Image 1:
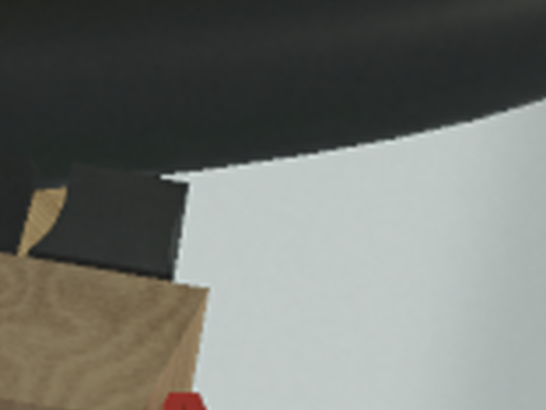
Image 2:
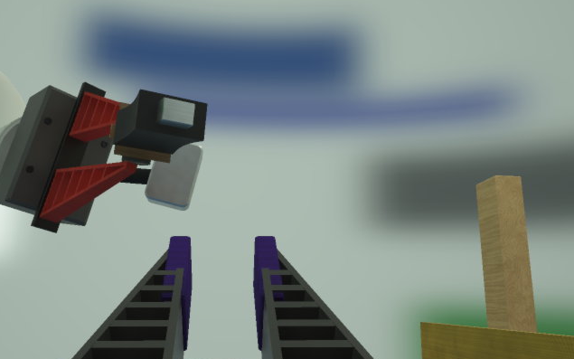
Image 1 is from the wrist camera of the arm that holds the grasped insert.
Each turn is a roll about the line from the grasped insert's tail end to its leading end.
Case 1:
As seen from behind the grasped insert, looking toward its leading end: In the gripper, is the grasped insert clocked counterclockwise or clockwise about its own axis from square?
clockwise
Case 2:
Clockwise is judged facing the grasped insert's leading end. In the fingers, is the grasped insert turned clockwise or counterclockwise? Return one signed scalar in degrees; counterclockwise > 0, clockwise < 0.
10.9
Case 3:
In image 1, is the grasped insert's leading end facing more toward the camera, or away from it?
away
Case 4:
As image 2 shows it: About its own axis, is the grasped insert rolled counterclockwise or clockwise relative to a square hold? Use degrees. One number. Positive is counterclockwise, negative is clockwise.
10.9
